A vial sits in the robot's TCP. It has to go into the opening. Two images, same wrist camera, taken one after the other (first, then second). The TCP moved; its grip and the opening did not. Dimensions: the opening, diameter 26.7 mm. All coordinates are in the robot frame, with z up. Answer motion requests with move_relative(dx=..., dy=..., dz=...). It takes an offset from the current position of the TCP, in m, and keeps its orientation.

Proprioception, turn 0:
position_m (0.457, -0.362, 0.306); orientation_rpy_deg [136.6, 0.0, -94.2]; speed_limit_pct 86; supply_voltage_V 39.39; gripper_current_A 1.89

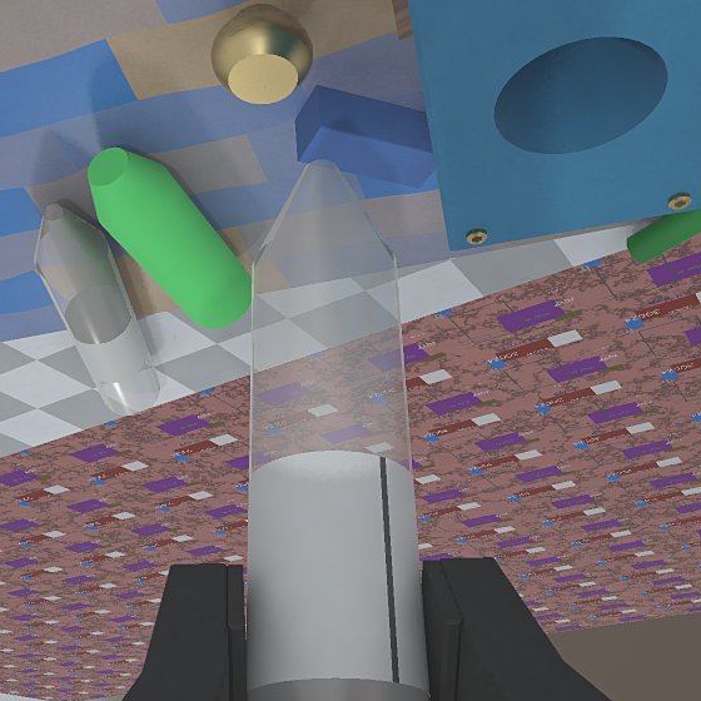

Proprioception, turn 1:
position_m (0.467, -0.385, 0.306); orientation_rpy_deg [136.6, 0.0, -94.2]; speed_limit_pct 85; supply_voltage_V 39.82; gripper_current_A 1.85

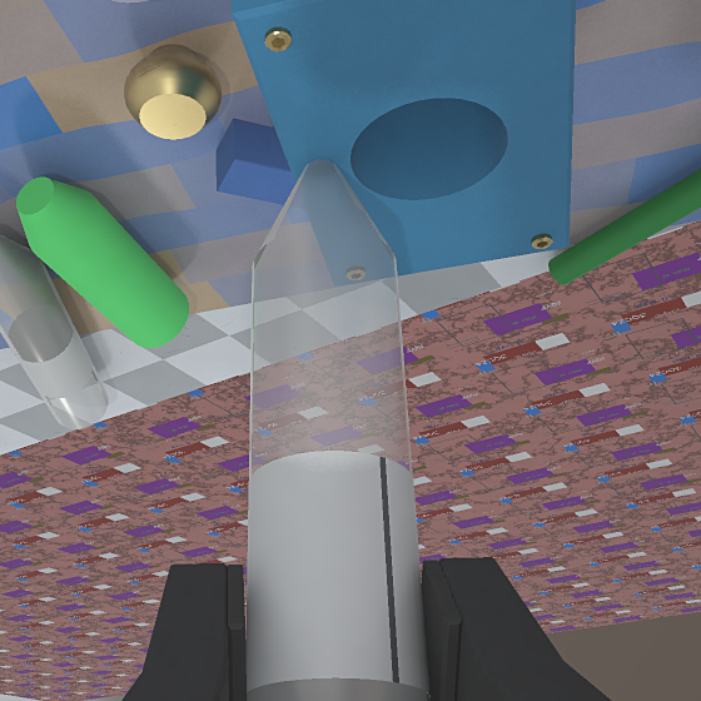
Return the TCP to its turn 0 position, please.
move_relative(dx=-0.010, dy=0.023, dz=0.000)
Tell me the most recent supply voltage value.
39.82 V
